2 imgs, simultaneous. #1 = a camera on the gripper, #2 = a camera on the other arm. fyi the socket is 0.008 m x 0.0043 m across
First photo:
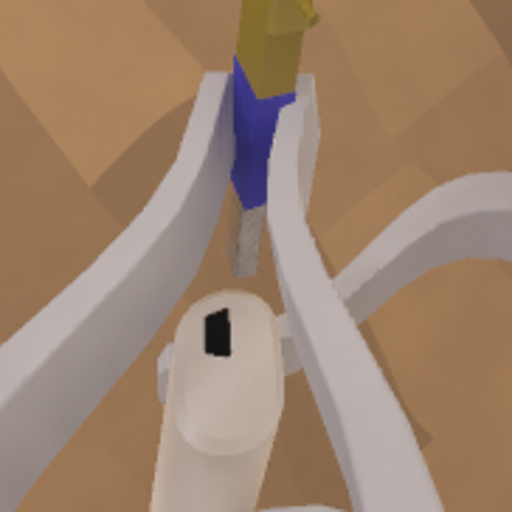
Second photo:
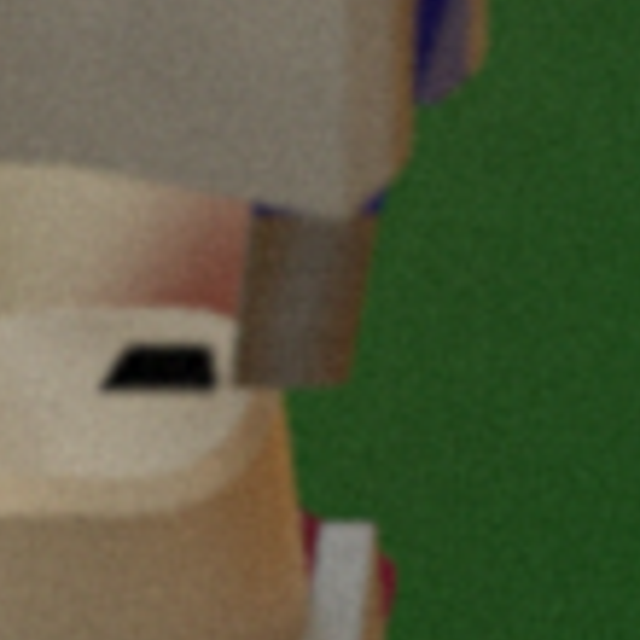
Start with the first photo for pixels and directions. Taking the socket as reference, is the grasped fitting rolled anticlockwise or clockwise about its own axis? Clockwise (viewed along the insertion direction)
anticlockwise

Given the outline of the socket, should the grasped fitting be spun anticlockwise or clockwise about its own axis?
clockwise

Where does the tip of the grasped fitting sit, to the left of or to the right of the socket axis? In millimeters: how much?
right, 1.3 mm

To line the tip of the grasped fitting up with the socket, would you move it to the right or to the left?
left

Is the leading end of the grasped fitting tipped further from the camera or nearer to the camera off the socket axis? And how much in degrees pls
nearer, 11 degrees

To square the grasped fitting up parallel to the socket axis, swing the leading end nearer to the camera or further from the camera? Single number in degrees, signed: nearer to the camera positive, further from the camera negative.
-11

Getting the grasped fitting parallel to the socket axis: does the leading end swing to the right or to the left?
left

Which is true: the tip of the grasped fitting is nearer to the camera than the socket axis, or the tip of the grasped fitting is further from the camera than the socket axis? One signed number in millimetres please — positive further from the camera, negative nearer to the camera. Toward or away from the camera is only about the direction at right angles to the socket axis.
+9.7

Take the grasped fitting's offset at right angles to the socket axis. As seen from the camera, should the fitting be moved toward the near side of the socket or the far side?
near
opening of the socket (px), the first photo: (217, 333)
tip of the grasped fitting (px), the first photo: (239, 261)
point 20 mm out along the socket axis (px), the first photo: (230, 263)
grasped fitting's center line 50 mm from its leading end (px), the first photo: (272, 16)
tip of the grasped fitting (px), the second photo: (286, 365)
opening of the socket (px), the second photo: (163, 368)
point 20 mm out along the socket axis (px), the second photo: (118, 145)
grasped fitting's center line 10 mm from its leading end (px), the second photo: (302, 256)
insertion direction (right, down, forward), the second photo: [0.00, 0.81, 0.58]
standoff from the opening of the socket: 4.5 mm
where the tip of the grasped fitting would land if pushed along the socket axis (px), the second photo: (292, 411)
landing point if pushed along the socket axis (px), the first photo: (236, 276)

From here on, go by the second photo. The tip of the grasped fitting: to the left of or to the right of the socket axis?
right

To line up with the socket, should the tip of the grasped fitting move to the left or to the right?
left
